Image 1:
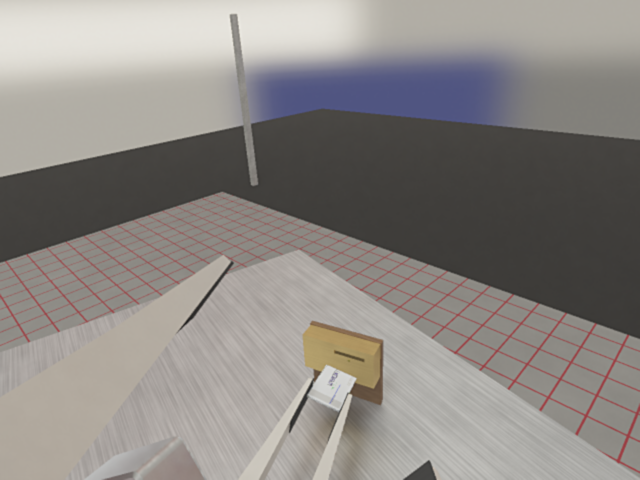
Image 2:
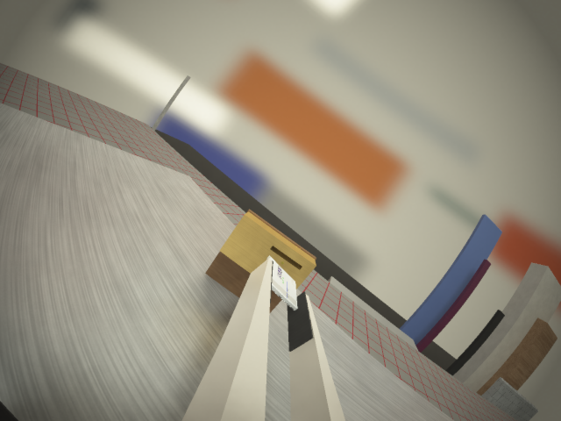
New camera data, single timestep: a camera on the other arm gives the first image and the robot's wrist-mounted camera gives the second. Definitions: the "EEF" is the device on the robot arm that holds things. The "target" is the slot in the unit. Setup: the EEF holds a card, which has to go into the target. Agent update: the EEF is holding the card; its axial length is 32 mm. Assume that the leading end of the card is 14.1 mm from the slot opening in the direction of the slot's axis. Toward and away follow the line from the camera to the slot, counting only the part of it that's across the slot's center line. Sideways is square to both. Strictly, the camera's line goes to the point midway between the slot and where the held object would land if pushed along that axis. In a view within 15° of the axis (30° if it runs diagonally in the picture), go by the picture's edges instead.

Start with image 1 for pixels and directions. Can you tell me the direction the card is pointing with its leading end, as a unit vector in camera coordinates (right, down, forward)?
[0.42, -0.41, 0.81]
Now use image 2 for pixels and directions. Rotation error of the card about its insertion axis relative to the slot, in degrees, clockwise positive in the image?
+12
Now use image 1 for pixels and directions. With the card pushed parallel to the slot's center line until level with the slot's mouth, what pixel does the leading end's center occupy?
[348, 360]
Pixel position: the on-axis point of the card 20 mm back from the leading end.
[330, 391]
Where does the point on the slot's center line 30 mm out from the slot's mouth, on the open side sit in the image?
[331, 382]
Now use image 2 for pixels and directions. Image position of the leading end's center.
[281, 269]
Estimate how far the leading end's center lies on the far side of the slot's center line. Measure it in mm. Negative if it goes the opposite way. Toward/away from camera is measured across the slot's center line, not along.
3.4
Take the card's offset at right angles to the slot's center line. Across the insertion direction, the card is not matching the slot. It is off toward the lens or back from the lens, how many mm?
Back from the lens, 3.4 mm.
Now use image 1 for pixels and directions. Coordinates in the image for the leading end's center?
[341, 372]
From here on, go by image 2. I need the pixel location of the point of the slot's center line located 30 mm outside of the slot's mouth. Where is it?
[284, 275]
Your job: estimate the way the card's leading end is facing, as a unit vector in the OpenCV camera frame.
[0.03, -0.15, 0.99]
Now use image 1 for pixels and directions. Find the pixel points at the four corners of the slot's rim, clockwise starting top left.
[333, 349], [364, 359], [364, 362], [333, 353]
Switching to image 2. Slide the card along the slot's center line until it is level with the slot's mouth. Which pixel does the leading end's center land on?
[282, 262]
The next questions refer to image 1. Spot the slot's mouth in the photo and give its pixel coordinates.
[348, 356]
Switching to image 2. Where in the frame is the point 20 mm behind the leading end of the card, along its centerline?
[280, 284]
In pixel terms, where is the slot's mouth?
[286, 258]
